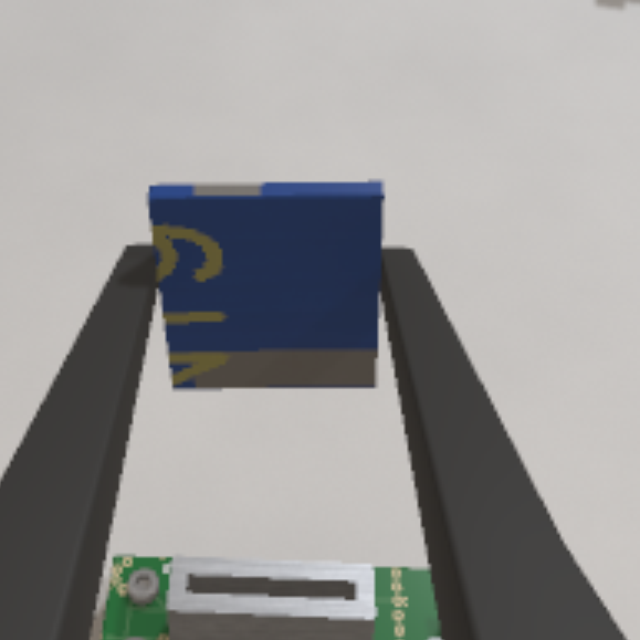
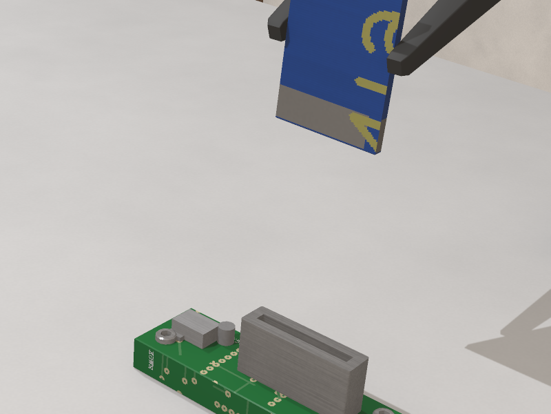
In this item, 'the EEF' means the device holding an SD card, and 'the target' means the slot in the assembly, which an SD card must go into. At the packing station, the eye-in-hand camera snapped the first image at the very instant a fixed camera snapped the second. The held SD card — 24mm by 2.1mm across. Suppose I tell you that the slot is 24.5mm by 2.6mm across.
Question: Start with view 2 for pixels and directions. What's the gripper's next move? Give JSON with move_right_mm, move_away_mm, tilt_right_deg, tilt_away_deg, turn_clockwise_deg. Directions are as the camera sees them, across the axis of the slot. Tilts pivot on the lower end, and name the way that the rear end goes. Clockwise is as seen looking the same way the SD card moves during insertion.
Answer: {"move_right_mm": 0.1, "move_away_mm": 0.1, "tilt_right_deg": -2, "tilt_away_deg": 1, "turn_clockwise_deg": 2}
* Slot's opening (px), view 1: (271, 586)
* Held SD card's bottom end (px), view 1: (274, 381)
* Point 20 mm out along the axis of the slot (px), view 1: (272, 510)
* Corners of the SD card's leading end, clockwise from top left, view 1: (174, 374), (374, 372), (375, 388), (172, 390)
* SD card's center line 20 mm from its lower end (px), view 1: (268, 268)
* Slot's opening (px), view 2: (303, 337)
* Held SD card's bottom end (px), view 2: (326, 134)
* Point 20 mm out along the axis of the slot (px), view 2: (313, 256)
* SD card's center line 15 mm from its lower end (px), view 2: (337, 63)
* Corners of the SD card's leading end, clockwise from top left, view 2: (275, 117), (281, 115), (380, 152), (375, 155)
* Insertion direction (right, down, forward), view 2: [-0.09, 0.90, 0.42]
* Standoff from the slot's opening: 48 mm
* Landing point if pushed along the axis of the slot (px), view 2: (303, 337)
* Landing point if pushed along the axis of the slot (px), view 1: (271, 586)
